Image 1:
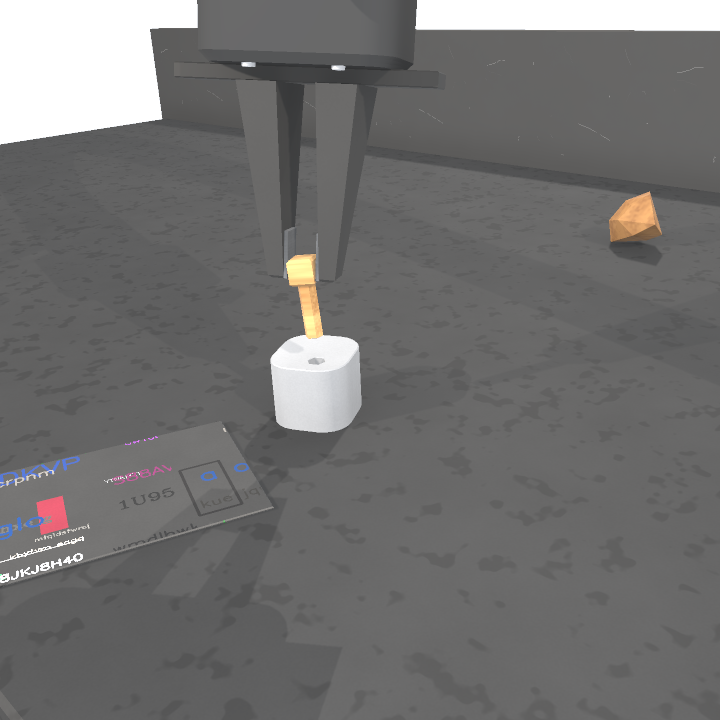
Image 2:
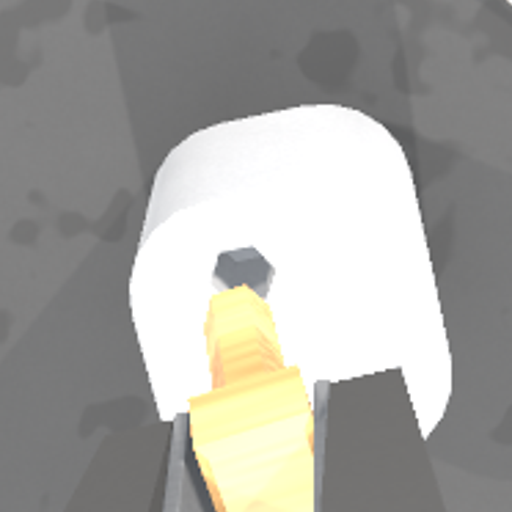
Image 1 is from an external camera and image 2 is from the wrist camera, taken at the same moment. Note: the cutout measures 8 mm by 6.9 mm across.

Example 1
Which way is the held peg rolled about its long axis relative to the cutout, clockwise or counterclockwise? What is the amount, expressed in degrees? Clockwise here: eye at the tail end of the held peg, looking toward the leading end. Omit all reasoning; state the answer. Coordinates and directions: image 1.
Counterclockwise, 4°

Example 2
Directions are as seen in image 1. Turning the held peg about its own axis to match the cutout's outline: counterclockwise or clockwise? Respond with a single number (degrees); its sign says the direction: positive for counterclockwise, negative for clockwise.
-4
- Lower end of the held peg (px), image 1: (314, 336)

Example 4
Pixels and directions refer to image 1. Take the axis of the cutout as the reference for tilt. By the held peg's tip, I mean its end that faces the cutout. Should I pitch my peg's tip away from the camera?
Yes.
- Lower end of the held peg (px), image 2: (236, 315)
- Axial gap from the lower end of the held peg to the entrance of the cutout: 11.9 mm
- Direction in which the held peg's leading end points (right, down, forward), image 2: [-0.09, -0.35, 0.93]
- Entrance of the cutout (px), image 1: (316, 360)

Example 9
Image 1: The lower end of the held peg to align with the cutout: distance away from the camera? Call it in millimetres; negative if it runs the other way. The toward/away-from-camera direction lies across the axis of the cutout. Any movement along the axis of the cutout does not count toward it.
0.6

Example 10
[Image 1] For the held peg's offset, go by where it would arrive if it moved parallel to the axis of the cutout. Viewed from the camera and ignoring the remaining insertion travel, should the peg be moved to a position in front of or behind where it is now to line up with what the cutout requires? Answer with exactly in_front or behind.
behind
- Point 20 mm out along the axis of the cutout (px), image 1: (313, 318)
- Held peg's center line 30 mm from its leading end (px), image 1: (303, 268)
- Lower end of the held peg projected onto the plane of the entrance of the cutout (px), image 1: (316, 361)

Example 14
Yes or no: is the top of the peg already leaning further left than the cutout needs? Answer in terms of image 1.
yes

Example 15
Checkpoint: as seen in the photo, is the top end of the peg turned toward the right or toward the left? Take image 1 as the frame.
left
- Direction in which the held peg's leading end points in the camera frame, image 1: [0.13, 0.93, 0.33]
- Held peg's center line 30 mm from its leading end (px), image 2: (264, 458)
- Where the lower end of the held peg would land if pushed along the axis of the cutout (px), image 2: (239, 272)
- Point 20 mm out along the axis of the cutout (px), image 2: (237, 352)
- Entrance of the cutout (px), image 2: (242, 277)
